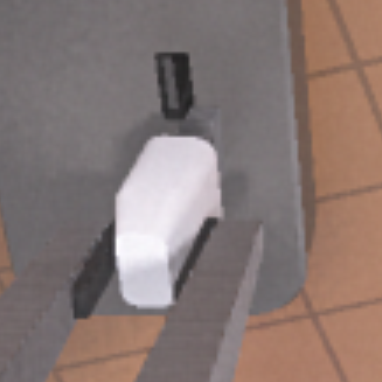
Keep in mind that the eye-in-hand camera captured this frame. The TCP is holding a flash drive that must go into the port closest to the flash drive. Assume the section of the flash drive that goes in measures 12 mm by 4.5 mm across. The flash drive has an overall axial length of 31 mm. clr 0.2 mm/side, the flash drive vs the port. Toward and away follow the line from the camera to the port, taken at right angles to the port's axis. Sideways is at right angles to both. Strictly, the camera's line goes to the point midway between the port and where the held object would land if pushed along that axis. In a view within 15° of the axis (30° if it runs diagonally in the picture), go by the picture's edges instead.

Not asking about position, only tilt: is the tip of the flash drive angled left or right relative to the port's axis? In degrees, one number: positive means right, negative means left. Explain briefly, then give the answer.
Tip at (209, 140)
30 mm back along its center line: (145, 267)
If it were straight, that would be at (168, 284)
The difference has a component of 26.7 px left
At about 7.69 px/mm, that's 26.7 / 7.69 = 3.5 mm
Its back end leans asin(3.5 / 30) = 7° that way, so its tip points right
Answer: +7
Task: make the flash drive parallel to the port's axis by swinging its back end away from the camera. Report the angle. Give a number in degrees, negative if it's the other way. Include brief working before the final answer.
If it were straight, the flash drive would be seen about 40° from end-on
It's seen about 37° from end-on
Its back end leans 40 - 37 = 3° toward the camera, so its tip points away from the camera
Answer: +3
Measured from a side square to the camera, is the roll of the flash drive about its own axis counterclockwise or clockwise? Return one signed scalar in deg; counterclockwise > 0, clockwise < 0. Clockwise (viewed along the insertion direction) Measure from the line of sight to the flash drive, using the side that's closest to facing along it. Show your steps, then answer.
Across its tip, its midline runs from (194, 139) to (223, 141)
Square to the camera, that would run from (195, 134) to (222, 146)
So it's rolled about 27° counterclockwise
Answer: +27
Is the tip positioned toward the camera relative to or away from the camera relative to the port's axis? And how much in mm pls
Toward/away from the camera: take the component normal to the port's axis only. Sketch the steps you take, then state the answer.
Tip at (209, 140), port at (175, 86)
Gap along the axis ≈ 0.8 mm
Pushed straight in, it lands at (210, 136)
Its miss has a component of 39.6 px away from the camera
Scale that way ≈ 5.26 px/mm
Offset = 39.6 / 5.26 = 7.5 mm
Answer: away, 7.5 mm
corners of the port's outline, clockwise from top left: (154, 52), (188, 52), (196, 120), (163, 120)
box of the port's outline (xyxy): [154, 52, 196, 120]
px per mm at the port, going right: 6.9
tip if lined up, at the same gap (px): (174, 90)
